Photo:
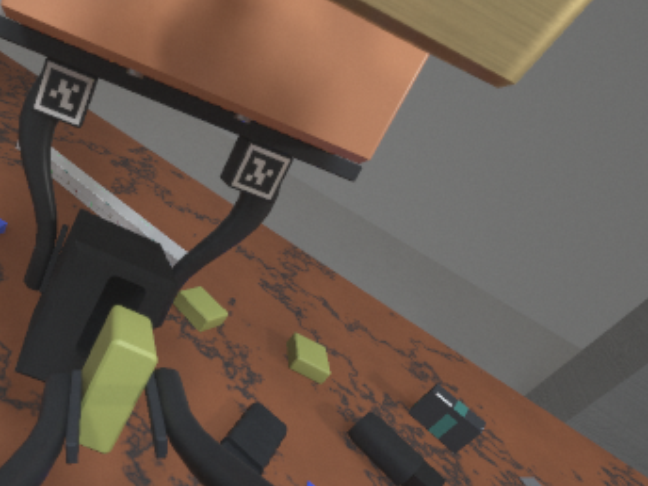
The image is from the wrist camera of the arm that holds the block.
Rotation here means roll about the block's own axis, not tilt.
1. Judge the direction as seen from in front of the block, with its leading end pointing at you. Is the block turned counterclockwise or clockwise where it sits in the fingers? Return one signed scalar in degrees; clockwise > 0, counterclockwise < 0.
-26
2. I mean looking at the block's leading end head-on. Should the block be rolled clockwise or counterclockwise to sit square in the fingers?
Clockwise
